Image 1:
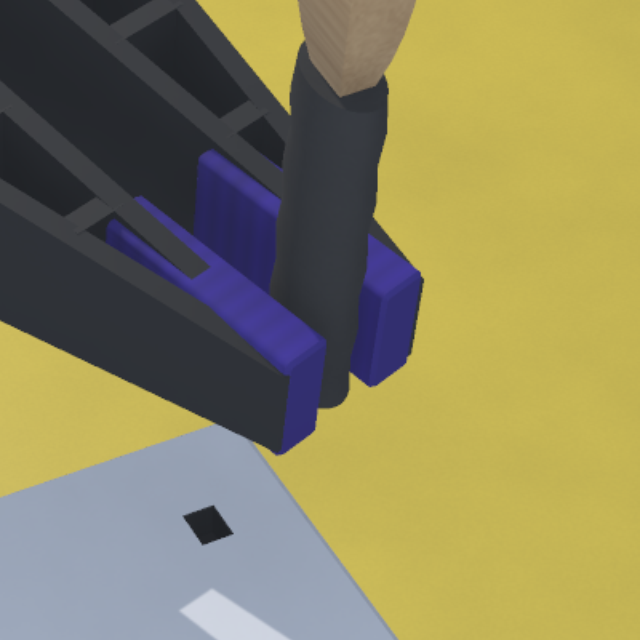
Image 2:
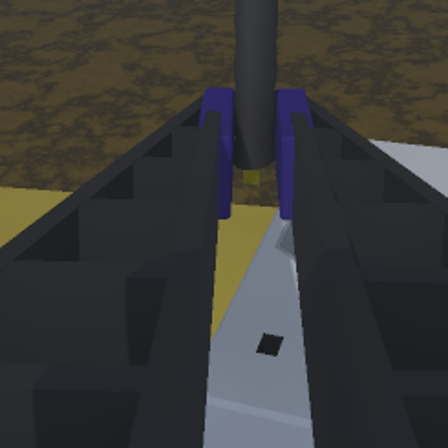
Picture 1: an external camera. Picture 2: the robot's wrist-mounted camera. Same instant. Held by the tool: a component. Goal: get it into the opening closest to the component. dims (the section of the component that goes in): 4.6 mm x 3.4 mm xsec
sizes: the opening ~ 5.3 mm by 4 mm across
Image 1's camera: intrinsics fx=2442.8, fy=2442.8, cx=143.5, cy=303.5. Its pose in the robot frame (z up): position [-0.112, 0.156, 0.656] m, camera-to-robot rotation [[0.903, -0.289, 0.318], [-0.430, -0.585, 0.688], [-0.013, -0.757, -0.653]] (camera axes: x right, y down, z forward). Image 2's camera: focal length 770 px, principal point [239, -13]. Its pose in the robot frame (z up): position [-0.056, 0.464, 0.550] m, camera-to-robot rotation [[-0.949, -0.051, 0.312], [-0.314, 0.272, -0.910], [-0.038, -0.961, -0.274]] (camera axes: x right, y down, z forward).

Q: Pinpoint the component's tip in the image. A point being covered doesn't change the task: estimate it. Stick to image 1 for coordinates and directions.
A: [302, 393]

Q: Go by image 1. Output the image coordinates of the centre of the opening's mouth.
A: [208, 524]

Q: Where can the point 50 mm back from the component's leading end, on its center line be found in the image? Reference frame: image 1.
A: [344, 61]

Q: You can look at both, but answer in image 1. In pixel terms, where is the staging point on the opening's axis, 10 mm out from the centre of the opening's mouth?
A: [208, 466]

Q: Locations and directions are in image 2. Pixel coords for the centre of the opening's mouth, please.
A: [270, 344]

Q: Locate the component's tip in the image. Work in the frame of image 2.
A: [254, 180]

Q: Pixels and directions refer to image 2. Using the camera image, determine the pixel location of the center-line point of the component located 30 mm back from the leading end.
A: [256, 36]

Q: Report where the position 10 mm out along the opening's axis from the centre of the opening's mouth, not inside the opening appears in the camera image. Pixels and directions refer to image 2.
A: [268, 301]

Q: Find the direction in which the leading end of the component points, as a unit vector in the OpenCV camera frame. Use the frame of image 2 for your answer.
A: [-0.01, 0.99, 0.16]

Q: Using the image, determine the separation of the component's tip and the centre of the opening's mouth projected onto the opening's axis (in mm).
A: 29.2 mm

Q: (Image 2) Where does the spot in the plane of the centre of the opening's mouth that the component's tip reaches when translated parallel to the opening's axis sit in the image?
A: [258, 301]

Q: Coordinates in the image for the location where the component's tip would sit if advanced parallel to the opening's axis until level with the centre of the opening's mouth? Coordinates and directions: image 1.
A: [295, 571]

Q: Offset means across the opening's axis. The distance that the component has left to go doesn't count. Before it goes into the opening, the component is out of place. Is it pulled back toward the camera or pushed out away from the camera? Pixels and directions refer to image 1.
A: Pulled back

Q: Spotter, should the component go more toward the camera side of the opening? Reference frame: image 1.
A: No

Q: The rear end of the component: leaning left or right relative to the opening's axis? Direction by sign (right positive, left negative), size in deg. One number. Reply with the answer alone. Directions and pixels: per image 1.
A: 3

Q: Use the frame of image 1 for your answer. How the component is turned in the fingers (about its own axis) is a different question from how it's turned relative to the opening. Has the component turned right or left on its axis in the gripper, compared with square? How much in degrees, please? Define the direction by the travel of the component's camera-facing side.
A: left, 17°

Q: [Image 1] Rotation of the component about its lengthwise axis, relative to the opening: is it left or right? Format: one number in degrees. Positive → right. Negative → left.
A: 1

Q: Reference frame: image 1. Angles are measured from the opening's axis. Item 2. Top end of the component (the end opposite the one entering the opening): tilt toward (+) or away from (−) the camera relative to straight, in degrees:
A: 7°

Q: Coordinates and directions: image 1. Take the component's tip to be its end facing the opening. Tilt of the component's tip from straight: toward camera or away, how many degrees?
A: Away, 7°

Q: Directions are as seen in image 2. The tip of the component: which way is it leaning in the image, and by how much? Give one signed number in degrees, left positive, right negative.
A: 3°

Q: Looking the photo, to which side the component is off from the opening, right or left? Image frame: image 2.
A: Left

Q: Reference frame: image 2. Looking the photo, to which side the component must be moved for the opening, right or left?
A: Right
